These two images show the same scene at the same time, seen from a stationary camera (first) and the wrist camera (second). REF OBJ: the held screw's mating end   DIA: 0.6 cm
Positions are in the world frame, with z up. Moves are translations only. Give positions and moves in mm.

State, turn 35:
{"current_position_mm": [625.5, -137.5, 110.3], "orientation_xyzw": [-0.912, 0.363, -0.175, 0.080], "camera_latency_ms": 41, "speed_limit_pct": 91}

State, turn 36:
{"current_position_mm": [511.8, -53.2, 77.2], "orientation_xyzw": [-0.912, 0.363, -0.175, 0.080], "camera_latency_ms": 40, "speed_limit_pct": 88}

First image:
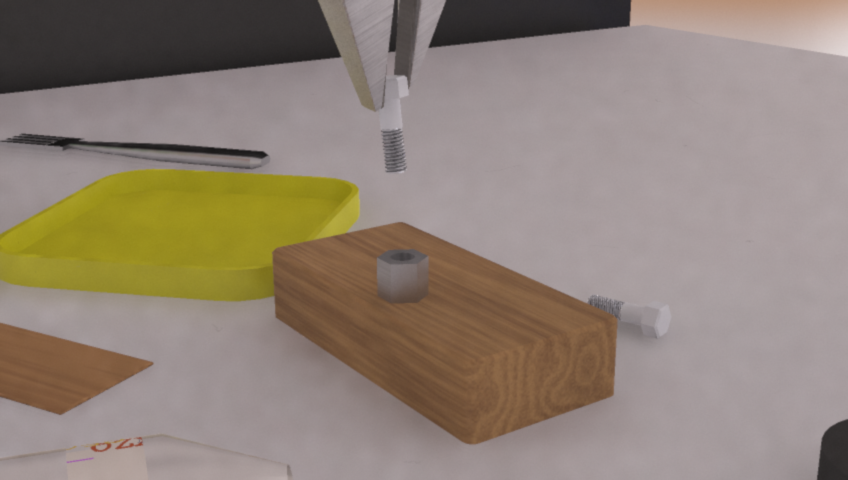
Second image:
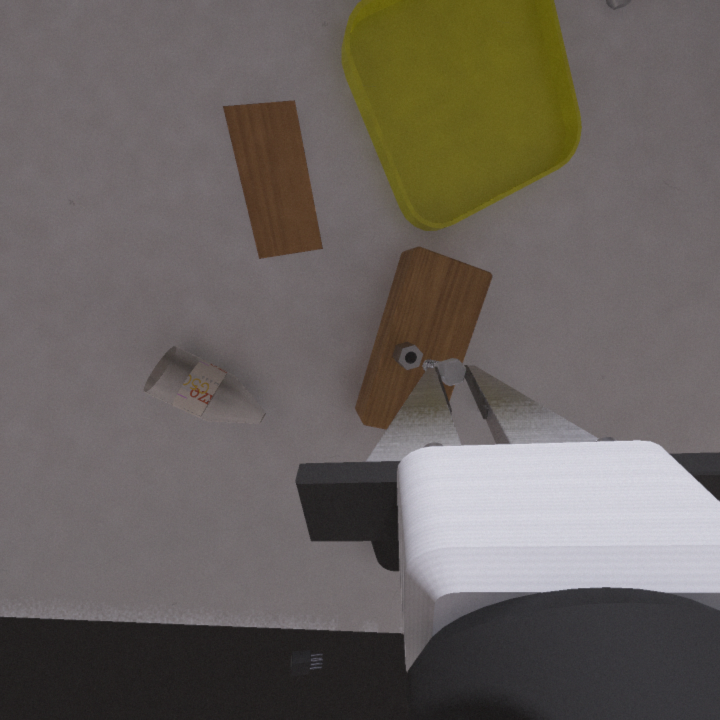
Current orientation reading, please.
[-0.912, 0.363, -0.175, 0.080]
